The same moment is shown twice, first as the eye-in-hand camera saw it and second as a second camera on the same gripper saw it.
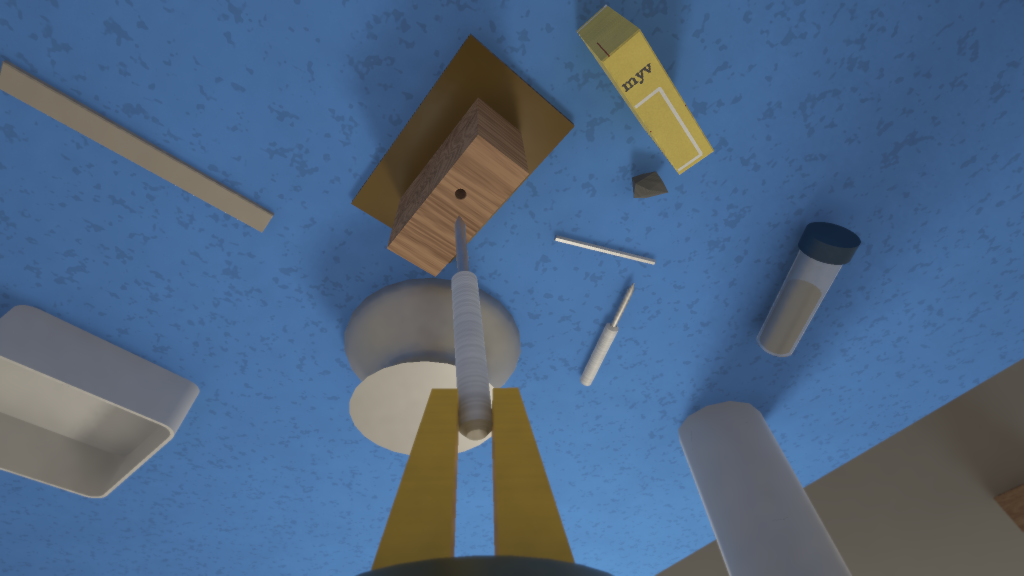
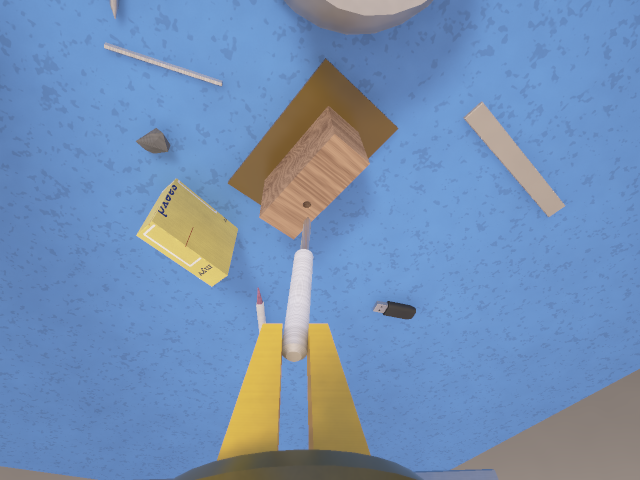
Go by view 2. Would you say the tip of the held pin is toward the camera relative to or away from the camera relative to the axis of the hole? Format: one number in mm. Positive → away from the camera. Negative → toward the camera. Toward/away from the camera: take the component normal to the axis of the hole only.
-1.7
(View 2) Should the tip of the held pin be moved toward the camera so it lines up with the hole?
no
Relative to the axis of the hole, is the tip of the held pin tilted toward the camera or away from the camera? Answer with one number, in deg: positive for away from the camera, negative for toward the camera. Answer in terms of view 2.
+5.1
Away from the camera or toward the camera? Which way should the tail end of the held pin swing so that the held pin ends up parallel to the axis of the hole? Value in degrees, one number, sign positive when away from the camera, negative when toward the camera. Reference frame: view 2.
+5.1
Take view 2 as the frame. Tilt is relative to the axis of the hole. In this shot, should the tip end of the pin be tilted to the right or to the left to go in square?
It should be tilted to the left.
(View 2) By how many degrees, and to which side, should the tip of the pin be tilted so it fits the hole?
4.0° to the left
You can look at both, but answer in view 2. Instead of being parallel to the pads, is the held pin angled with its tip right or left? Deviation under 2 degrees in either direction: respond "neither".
right
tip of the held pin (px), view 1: (459, 215)
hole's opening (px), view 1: (460, 194)
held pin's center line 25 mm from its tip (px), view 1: (462, 252)
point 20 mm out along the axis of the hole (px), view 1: (459, 216)
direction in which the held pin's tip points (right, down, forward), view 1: [-0.12, -0.67, 0.73]
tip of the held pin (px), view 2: (307, 217)
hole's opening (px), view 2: (306, 205)
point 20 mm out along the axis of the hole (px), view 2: (307, 222)
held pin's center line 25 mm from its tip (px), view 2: (305, 239)
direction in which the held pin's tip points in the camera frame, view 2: [0.02, -0.54, 0.84]
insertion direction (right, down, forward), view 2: [-0.05, -0.61, 0.79]
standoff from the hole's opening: 16.8 mm
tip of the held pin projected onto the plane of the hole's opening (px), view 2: (307, 202)
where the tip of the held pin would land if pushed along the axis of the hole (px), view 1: (460, 197)
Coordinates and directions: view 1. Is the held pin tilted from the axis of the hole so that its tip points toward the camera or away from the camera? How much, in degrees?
4.4 degrees toward
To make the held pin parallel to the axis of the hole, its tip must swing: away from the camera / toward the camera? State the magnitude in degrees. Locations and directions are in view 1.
4.4 degrees away
